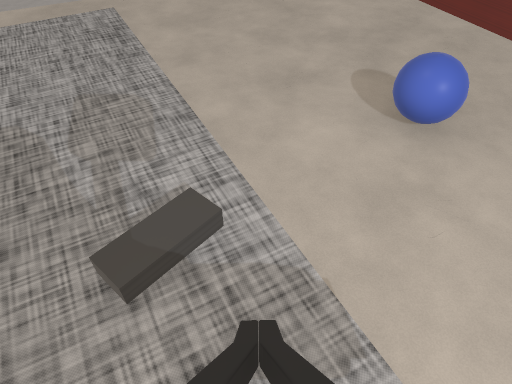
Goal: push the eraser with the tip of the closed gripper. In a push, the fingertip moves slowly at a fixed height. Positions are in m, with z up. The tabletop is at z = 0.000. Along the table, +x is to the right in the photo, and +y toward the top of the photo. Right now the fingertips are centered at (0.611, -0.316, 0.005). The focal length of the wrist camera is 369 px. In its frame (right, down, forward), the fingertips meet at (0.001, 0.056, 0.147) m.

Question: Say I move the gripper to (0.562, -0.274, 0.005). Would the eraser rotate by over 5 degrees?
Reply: Yes.

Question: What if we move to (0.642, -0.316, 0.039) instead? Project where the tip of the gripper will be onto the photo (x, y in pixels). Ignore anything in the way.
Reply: (352, 286)

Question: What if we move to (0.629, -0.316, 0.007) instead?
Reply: (306, 329)

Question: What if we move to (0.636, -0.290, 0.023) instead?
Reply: (318, 250)
